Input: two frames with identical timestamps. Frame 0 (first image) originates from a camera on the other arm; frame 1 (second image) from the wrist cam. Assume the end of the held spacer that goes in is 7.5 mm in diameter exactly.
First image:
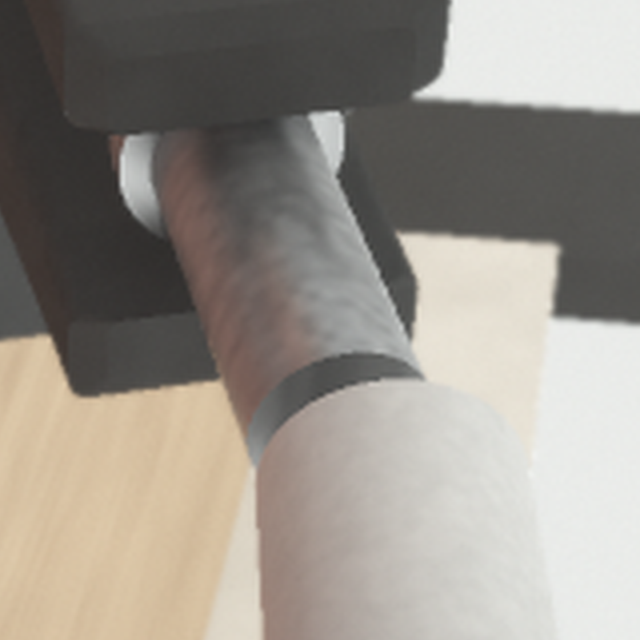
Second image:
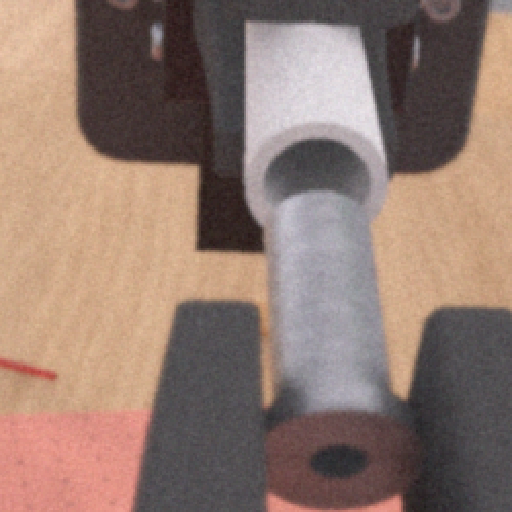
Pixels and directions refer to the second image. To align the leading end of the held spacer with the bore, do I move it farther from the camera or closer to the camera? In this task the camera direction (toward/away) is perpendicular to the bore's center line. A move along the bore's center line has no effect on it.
closer
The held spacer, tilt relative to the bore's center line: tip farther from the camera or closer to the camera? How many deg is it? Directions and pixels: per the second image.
closer, 12°
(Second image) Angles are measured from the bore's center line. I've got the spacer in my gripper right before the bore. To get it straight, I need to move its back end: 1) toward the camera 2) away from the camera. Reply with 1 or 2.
1
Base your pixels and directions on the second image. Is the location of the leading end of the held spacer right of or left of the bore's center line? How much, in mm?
left, 0.3 mm
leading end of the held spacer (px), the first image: [340, 426]
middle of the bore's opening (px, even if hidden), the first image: [391, 484]
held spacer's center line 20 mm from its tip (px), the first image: [222, 131]
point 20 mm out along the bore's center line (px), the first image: [358, 183]
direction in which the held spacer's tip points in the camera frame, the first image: [0.20, 0.70, -0.69]
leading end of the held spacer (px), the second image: [317, 230]
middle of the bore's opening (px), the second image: [316, 185]
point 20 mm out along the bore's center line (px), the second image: [332, 351]
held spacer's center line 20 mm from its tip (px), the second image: [338, 461]
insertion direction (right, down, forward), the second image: [0.06, -0.51, 0.86]
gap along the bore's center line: 3.4 mm
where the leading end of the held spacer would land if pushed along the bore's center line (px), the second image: [315, 206]
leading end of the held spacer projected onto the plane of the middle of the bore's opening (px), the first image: [345, 484]
